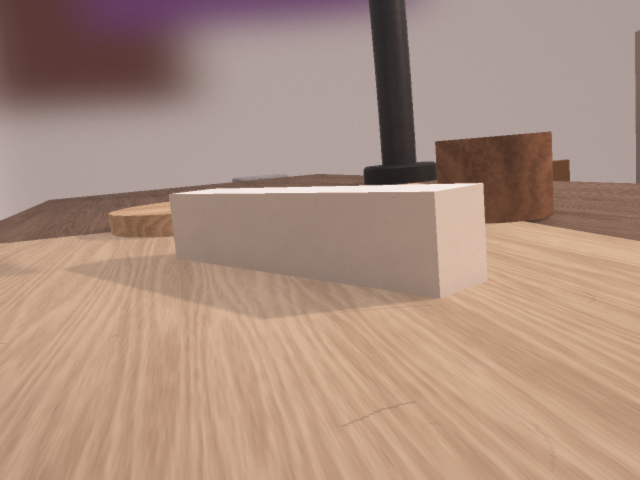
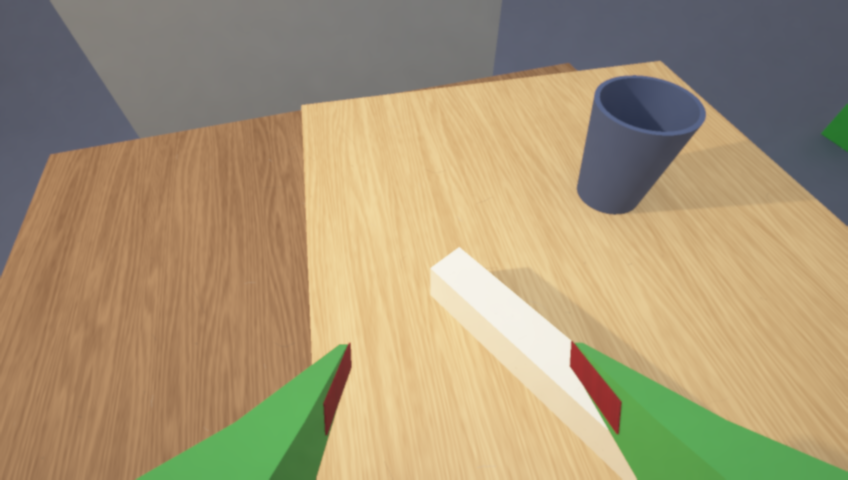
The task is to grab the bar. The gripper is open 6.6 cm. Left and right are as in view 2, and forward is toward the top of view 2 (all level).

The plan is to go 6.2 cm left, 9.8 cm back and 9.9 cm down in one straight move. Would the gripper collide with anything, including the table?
Yes
